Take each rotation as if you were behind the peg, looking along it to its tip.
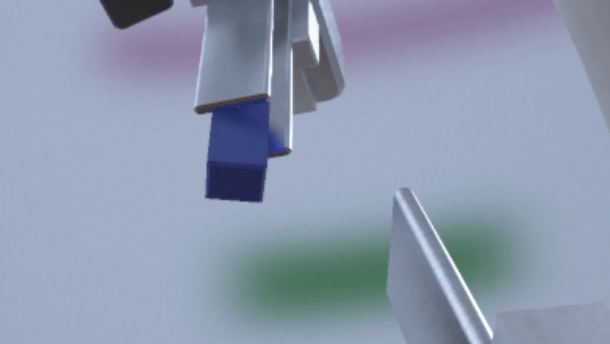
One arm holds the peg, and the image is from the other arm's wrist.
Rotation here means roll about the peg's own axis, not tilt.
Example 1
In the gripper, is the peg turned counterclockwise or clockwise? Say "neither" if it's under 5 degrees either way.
Counterclockwise

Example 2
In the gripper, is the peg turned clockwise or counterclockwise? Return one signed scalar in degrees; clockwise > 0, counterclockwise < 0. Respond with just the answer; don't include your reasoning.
-21
